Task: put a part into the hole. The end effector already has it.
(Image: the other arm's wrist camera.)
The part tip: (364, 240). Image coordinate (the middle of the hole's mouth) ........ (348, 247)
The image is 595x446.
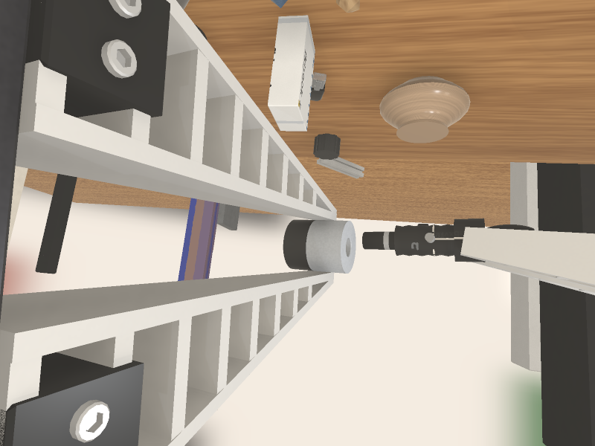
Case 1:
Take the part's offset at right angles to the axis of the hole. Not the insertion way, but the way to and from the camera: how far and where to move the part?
6 mm closer to the camera
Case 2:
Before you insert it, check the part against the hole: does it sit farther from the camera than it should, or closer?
Farther
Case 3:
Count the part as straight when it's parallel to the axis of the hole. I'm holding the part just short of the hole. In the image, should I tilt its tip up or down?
Up
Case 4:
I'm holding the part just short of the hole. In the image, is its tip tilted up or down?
Down
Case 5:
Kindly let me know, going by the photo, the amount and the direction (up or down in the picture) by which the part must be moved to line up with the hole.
Down, 3 mm
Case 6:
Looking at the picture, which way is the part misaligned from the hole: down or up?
Up
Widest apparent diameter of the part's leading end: 18 px
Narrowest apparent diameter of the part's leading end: 4 px
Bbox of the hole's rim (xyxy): [346, 237, 351, 256]
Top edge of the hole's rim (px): (349, 237)
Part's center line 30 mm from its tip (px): (443, 240)
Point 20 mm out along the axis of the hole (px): (400, 249)
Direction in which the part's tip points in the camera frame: [-0.91, 0.02, 0.42]
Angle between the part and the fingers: 10 degrees
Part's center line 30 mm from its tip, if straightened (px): (443, 244)
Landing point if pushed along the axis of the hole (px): (353, 240)
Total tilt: 3 degrees
